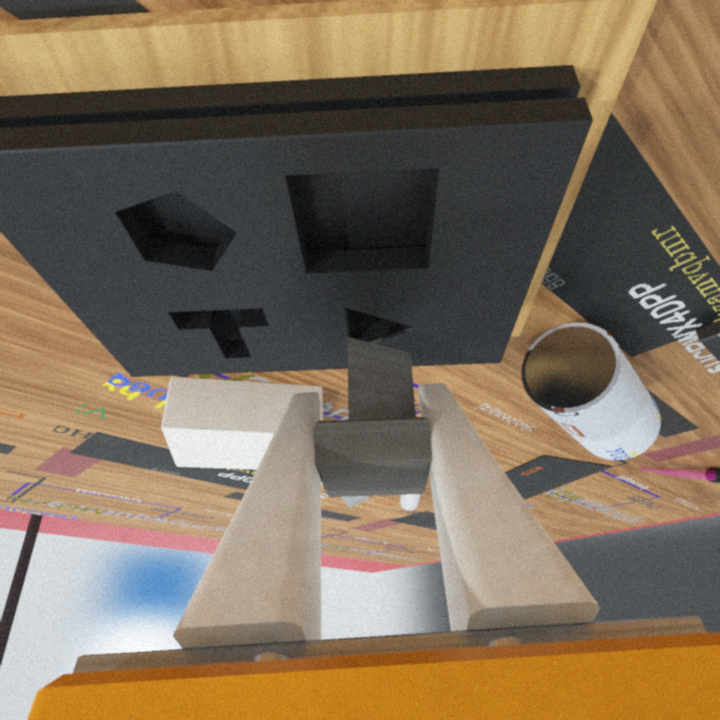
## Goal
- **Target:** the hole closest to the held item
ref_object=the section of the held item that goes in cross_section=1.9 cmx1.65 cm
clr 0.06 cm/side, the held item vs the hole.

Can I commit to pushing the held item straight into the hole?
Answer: Yes. It's lined up and straight, so slide it straight in.
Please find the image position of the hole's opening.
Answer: (370, 330)
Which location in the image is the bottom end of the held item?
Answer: (370, 354)
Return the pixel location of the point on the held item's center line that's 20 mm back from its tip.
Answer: (372, 423)
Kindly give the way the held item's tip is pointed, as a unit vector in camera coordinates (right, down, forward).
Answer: [-0.02, -0.87, 0.50]
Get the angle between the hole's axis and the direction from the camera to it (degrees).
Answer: 57
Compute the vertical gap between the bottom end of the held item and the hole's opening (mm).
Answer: 8
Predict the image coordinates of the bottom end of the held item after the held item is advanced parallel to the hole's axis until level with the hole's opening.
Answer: (369, 330)
